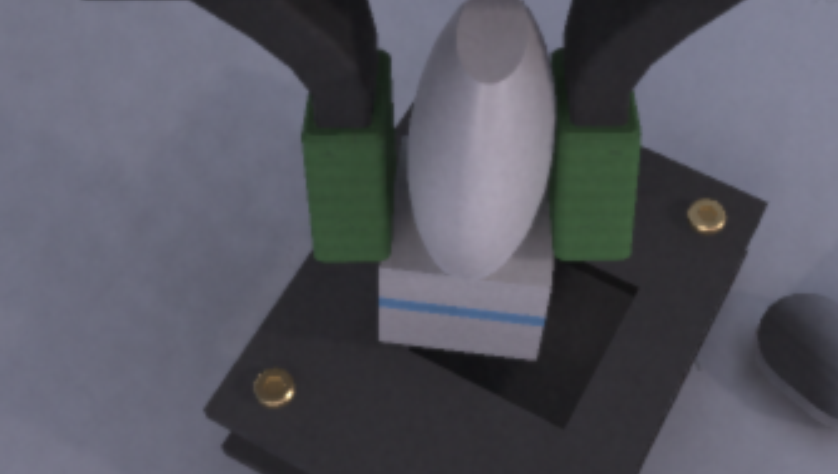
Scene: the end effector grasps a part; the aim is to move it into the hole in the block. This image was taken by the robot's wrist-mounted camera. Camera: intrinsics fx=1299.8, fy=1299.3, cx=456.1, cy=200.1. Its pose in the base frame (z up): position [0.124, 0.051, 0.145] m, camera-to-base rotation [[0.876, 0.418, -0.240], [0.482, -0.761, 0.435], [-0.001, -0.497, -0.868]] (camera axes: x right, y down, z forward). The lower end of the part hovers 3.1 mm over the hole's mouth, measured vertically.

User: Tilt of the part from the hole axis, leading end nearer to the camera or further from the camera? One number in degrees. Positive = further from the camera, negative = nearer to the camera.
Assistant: -7

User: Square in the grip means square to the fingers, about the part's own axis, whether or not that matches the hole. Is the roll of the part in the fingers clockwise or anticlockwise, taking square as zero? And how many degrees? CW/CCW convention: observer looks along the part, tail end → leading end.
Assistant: 6 degrees clockwise

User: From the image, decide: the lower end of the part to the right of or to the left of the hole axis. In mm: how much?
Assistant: 6.7 mm left

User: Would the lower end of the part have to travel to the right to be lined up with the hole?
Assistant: yes

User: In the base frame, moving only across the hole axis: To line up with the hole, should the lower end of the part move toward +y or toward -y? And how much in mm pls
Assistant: 1.3 mm +y

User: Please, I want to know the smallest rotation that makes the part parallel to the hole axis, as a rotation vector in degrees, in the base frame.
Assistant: [7, 0, 0]

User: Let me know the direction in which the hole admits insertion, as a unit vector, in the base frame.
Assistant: [0.00, 0.00, -1.00]

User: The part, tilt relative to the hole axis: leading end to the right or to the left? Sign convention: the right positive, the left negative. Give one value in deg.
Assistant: -3

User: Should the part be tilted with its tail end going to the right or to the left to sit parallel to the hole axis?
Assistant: left

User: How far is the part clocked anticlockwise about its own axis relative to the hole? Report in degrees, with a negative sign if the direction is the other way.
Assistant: 22

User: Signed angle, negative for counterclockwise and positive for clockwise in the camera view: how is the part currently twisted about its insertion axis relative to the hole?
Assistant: -22°

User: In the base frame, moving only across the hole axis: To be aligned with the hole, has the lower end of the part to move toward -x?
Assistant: no

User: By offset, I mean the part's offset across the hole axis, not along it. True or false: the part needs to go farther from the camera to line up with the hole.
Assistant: False

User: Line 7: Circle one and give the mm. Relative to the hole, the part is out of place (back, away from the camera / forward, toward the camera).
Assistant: Back, away from the camera, 1.7 mm
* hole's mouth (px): x=525, y=318
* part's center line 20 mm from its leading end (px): x=477, y=176
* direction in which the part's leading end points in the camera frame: [-0.05, 0.59, 0.80]
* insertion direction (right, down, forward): [0.00, 0.50, 0.87]
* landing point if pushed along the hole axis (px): x=465, y=300
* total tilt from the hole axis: 7 degrees
